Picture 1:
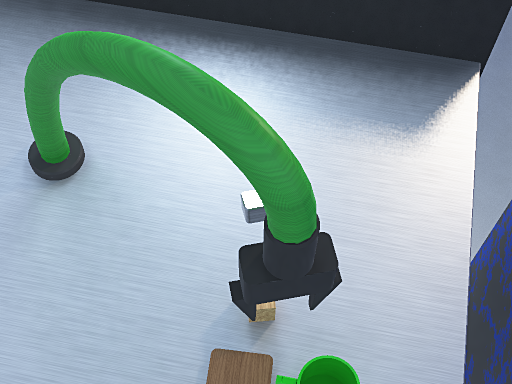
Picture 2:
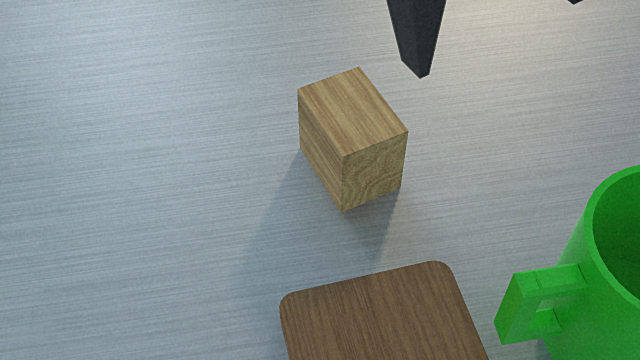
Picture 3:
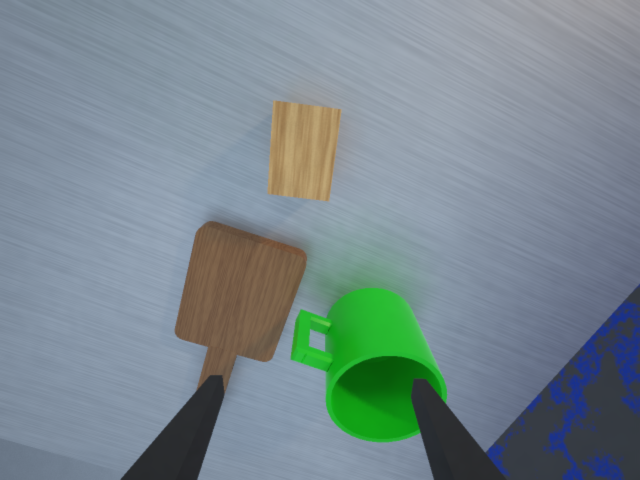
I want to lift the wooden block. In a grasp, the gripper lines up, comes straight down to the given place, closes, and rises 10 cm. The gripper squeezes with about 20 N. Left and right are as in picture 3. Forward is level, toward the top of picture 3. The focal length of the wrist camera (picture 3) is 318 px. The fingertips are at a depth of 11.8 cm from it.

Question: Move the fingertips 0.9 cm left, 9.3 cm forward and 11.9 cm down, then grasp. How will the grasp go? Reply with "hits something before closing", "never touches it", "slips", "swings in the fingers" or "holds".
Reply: holds

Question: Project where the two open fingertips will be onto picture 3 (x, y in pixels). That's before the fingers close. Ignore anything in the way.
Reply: (249, 116) and (362, 118)

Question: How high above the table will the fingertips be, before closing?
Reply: 3.1 cm
